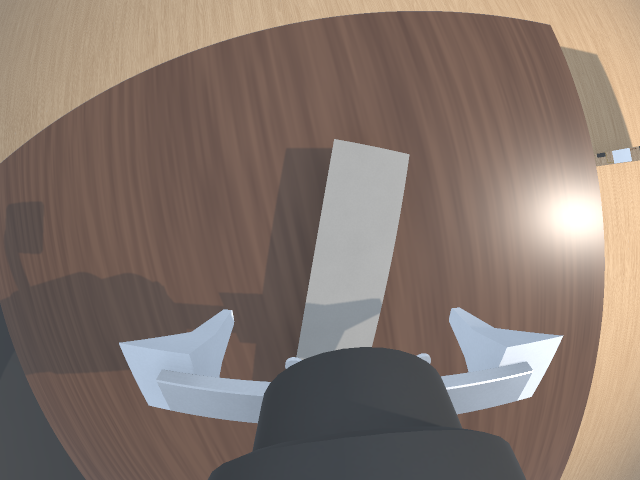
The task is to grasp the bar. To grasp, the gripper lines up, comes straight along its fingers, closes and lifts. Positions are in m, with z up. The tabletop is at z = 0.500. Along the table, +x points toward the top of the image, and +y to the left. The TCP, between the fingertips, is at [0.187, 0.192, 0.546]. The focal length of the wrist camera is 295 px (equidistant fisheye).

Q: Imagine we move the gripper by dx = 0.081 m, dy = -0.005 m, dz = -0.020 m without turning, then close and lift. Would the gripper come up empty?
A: Yes.

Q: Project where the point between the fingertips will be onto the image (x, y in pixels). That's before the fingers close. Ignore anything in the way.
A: [351, 141]

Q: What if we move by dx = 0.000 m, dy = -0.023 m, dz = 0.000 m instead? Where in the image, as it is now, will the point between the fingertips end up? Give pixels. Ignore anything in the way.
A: [395, 317]

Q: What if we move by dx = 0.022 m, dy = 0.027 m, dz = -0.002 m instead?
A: [283, 267]
